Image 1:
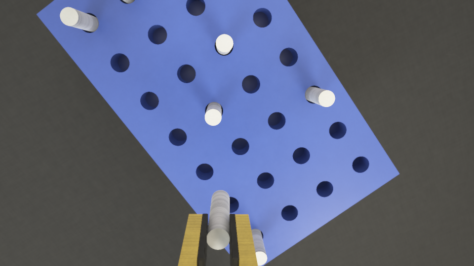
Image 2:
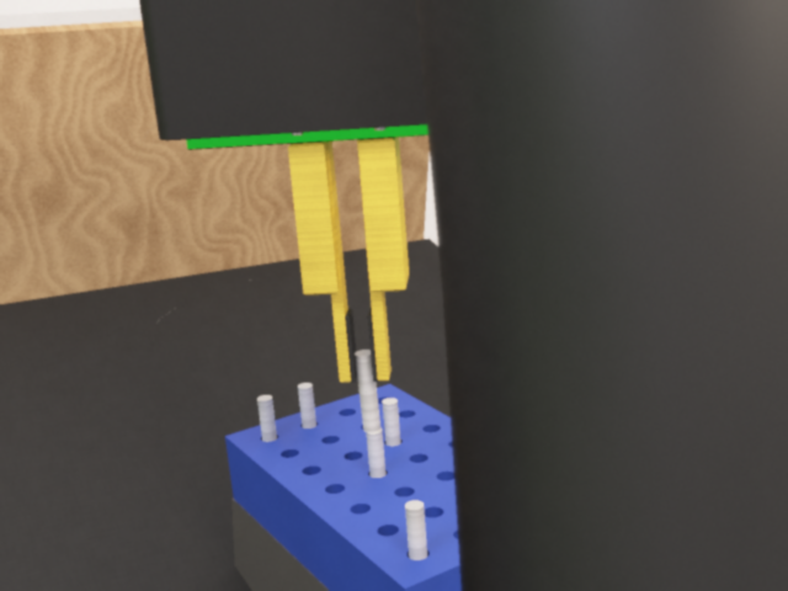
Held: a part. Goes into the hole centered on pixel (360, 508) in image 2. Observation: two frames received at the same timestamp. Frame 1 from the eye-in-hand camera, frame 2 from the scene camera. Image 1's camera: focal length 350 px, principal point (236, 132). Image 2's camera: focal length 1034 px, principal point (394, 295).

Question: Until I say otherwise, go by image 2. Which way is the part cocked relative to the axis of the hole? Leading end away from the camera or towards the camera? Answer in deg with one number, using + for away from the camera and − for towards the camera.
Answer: 0
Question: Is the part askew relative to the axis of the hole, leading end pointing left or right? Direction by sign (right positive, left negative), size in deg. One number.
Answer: 1
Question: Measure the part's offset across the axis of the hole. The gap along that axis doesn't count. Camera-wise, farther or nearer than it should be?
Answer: Nearer
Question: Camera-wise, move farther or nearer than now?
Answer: Farther
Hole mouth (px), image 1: (204, 171)
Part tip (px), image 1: (220, 198)
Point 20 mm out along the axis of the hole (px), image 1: (202, 183)
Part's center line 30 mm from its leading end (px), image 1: (218, 228)
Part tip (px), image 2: (372, 428)
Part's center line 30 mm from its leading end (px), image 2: (365, 368)
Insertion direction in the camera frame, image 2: [0.07, 0.95, 0.31]
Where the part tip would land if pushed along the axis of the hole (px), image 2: (379, 507)
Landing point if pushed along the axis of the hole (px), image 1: (220, 171)
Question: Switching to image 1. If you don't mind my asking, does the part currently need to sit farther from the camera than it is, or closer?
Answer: farther
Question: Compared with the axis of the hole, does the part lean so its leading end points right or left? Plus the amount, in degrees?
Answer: Right, 1 degree
